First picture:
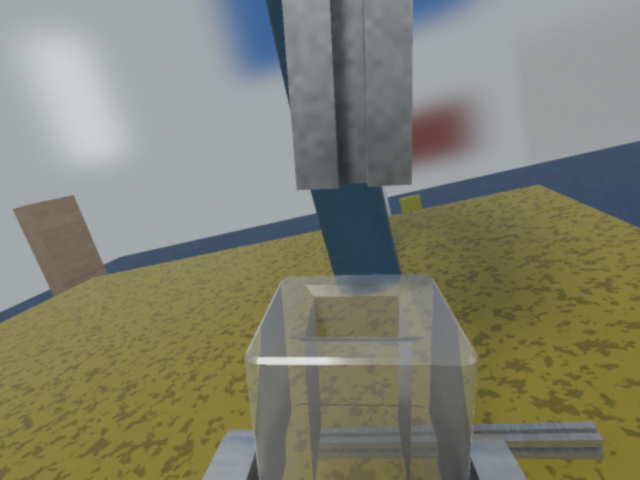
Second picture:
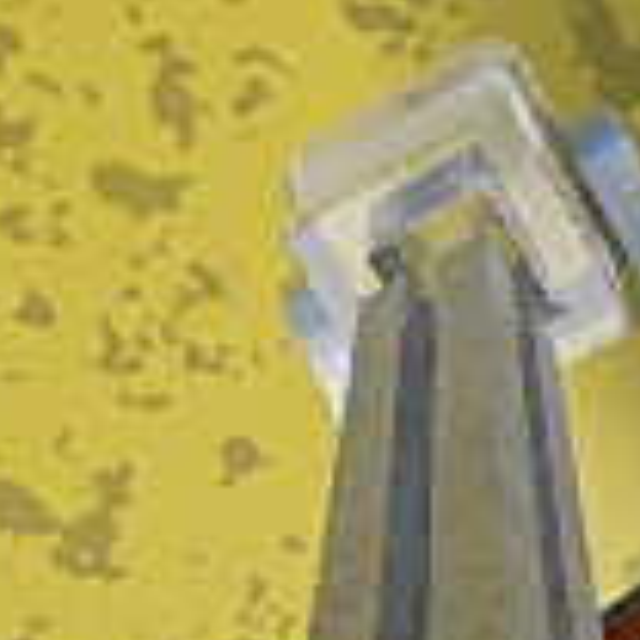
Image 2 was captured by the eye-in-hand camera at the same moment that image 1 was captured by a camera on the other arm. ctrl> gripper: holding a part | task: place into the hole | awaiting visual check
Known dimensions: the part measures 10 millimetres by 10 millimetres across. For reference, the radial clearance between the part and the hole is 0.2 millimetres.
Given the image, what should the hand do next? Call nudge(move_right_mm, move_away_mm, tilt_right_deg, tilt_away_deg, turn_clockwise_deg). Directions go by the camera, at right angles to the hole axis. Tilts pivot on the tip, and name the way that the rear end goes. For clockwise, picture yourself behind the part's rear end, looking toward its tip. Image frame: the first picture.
nudge(0.0, -0.2, 1, 0, 0)
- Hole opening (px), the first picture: (356, 306)
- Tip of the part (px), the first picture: (353, 180)
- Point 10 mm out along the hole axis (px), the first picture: (354, 217)
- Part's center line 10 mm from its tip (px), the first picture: (349, 72)
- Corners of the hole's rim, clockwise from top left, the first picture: (313, 288), (399, 287), (412, 330), (302, 331)
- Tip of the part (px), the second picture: (458, 324)
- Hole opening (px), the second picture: (457, 281)
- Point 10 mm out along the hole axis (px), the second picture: (459, 314)
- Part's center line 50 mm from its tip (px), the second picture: (460, 586)
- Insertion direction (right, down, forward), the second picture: [0.05, -0.28, 0.96]
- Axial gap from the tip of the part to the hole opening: 14 mm
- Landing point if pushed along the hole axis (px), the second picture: (456, 279)
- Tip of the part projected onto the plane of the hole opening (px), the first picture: (356, 305)

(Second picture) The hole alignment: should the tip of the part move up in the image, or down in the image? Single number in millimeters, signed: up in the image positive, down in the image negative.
0
